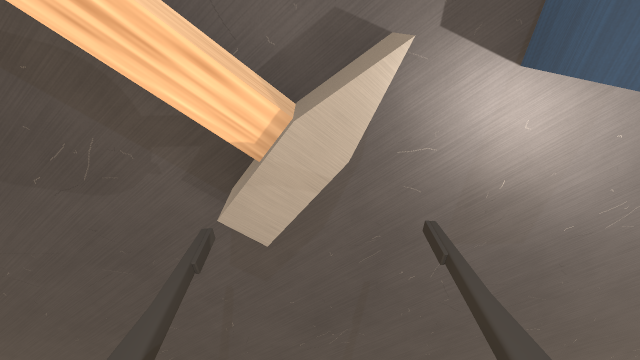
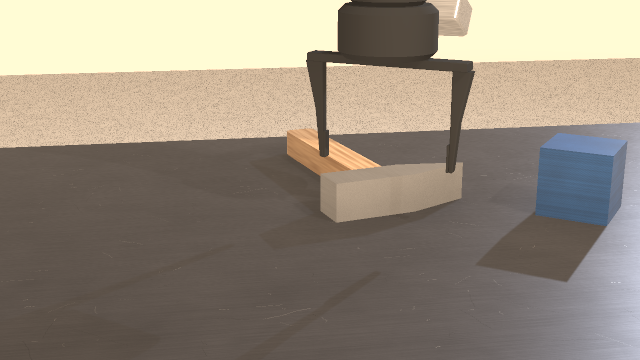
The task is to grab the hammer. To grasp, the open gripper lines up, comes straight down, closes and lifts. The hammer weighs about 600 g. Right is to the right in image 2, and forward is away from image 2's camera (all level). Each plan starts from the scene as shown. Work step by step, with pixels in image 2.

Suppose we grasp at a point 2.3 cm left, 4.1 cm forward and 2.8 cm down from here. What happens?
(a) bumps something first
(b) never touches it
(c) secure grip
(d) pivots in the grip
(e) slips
Open fingertips: (296, 177) and (405, 193)
Their height above the table: 1.3 cm
Way in: a finger hits the hammer at (409, 172).
Answer: a

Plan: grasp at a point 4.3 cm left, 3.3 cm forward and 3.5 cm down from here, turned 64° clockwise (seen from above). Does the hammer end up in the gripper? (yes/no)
Open fingertips: (321, 217) and (324, 180)
Their height above the table: 0.5 cm
Way in: clear.
The fingers overlap it by 2.3 cm from their tips.
They only catch its edge, so the first finger pushes it aside.
Answer: no

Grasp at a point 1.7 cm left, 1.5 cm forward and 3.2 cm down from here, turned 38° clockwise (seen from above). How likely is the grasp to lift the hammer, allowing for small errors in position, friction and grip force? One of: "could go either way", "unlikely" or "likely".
Open fingertips: (332, 185) and (389, 219)
Their height above the table: 0.9 cm
Way in: clear.
The fingers overlap it by 2.0 cm from their tips.
Width at the pads: 2.7 cm
Once gripped, the pads press on it head-on.
Weight: about 600 g
Center of mass: (379, 187), 2.2 cm horizontally from the middle of where it's gripped
The pads can hold that.
Answer: likely

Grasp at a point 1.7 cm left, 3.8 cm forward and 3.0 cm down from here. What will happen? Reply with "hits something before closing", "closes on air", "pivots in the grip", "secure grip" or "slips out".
Open fingertips: (304, 181) and (414, 197)
Their height above the table: 1.0 cm
Way in: a finger hits the hammer at (417, 173).
Answer: hits something before closing

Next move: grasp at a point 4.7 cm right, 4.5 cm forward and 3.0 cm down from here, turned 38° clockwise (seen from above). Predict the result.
Open fingertips: (411, 172) and (476, 203)
Their height above the table: 1.0 cm
Way in: clear.
The fingers overlap it by 1.8 cm from their tips.
Width at the pads: 1.0 cm
Once gripped, the pads press on it about 15° from head-on.
Weight: about 600 g
Center of mass: (379, 187), 5.1 cm horizontally from the middle of where it's gripped
That's more twist than the pads can resist.
Answer: It swings in the fingers, since they grip too far from its center of mass.

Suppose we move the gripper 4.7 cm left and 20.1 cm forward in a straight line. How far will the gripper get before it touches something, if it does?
Path of the gripper's tip: (385, 163) to (318, 105)
Height above the table: 4.1 cm to 4.1 cm
Nothing is in the way.
Answer: All the way
